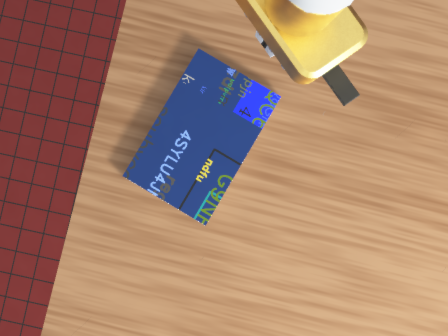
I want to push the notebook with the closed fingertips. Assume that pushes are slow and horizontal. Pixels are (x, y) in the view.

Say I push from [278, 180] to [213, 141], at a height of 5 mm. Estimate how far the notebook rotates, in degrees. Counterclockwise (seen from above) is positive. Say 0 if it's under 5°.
0
